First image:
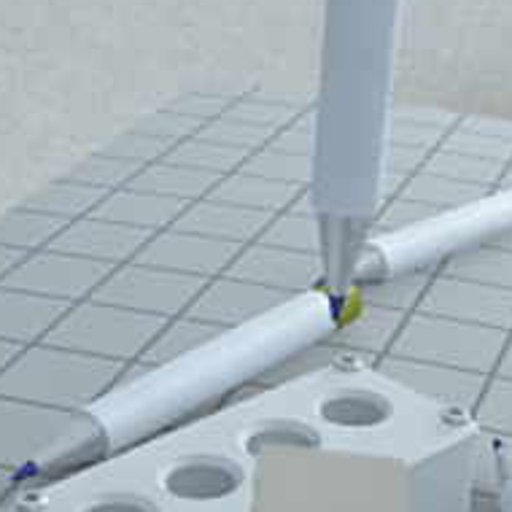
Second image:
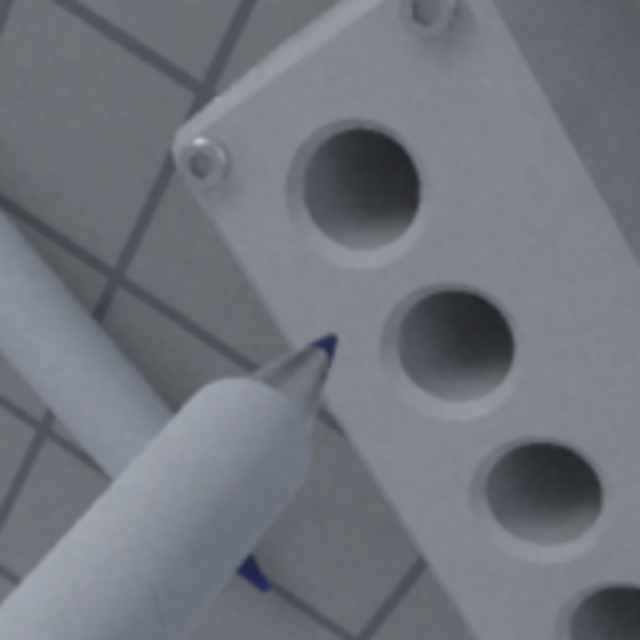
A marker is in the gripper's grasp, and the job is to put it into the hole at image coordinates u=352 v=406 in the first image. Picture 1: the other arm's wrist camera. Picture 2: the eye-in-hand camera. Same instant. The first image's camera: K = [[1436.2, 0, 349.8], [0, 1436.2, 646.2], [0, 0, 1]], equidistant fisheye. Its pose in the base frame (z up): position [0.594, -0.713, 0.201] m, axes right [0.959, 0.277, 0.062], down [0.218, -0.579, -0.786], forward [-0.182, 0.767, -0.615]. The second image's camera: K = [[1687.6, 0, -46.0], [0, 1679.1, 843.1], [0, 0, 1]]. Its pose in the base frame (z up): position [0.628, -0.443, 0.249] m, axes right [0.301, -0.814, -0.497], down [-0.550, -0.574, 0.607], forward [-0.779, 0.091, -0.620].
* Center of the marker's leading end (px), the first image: [334, 320]
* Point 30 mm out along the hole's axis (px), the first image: [360, 293]
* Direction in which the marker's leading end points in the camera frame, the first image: [-0.08, 0.78, 0.63]
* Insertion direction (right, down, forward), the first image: [-0.06, 0.79, 0.62]
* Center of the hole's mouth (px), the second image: [356, 195]
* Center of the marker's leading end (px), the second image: [332, 339]
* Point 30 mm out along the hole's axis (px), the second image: [267, 288]
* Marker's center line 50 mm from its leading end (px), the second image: [165, 537]
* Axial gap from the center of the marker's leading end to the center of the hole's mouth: 26.5 mm
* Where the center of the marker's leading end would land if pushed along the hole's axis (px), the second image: [404, 254]
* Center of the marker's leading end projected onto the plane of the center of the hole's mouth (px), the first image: [328, 421]
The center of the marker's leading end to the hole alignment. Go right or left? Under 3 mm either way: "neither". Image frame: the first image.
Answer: Right
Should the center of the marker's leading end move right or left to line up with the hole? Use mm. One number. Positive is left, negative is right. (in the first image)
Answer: -5.4
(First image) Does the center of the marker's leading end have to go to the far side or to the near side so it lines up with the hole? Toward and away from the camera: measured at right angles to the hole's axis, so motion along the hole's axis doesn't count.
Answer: Far side
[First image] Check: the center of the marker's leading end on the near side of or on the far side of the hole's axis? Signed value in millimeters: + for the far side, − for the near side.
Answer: -8.3
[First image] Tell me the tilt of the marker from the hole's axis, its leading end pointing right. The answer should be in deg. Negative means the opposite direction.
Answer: -1
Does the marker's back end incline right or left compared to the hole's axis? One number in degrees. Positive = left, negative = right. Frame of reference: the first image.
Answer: -1
